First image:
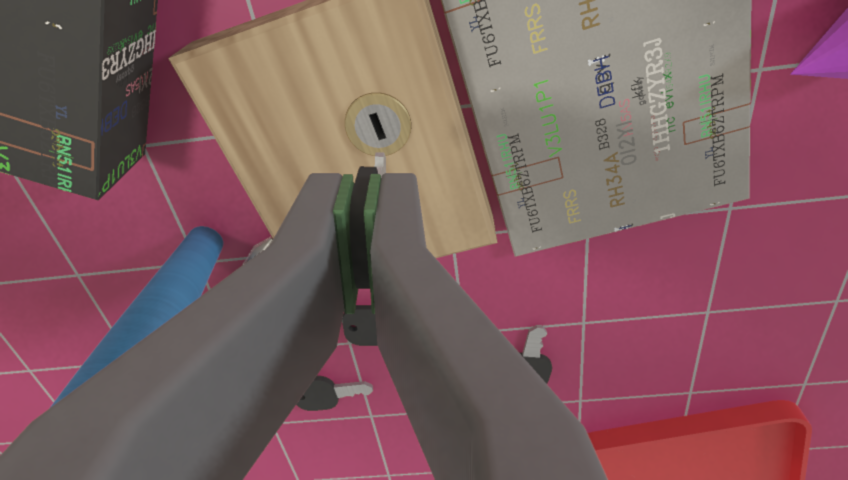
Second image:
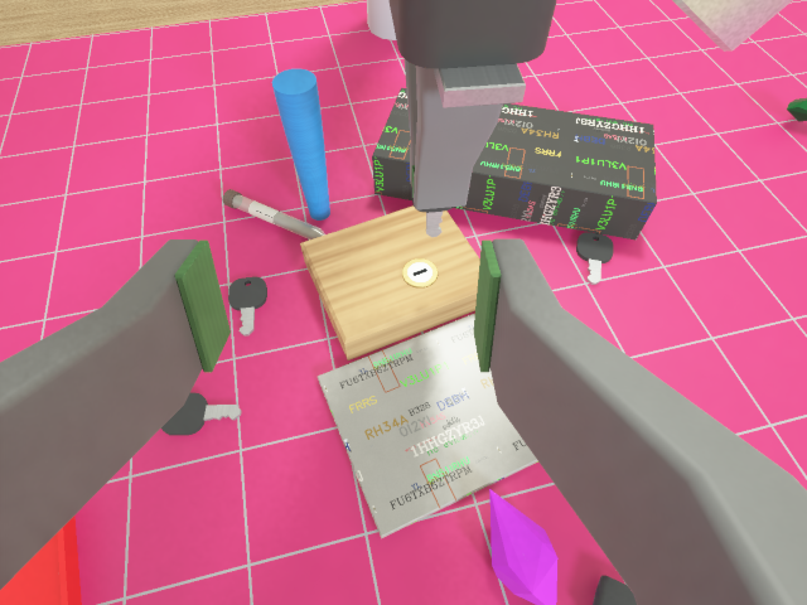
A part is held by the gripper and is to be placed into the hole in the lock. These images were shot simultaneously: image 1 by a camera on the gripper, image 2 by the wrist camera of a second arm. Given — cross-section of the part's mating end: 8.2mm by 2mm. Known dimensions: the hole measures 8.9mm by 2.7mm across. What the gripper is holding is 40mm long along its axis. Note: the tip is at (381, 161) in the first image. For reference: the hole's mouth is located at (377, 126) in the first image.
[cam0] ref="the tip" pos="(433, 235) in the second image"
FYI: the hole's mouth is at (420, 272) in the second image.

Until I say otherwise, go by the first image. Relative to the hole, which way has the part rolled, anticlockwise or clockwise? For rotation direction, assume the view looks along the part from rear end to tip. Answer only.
Clockwise
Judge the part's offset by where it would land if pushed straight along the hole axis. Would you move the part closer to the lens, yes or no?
No
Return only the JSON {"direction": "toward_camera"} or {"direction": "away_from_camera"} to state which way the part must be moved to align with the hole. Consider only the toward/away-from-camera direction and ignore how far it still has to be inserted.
{"direction": "away_from_camera"}
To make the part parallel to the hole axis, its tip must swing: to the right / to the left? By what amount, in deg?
1.1 deg left
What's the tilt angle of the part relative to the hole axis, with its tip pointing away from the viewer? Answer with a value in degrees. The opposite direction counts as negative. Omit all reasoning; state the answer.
-0.8
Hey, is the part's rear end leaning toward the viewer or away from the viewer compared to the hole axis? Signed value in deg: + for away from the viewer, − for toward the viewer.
0.8
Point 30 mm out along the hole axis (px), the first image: (367, 171)
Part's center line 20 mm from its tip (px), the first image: (372, 203)
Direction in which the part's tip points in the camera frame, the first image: [0.04, -0.57, 0.82]
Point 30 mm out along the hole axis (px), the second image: (421, 237)
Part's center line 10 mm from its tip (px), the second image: (434, 221)
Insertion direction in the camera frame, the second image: [0.00, 0.56, 0.83]
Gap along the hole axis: 35.6 mm
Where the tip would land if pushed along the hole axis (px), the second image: (431, 277)
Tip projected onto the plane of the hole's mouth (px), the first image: (391, 108)
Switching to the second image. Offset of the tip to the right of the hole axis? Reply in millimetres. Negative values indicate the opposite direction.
6.4
